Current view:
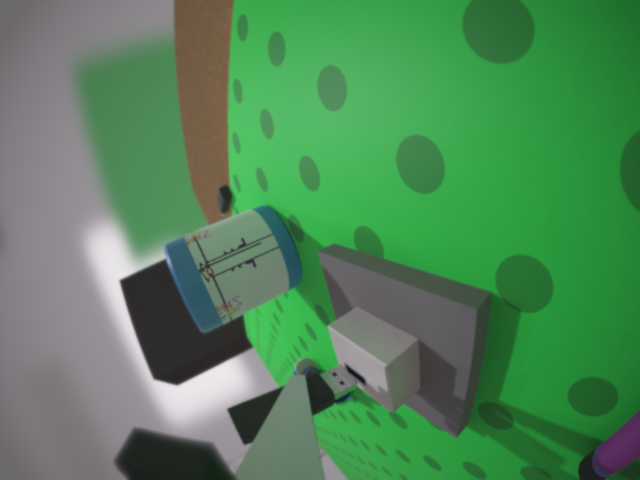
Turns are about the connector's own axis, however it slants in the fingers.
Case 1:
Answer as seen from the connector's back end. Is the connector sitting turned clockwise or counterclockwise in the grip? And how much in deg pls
12.8 deg clockwise
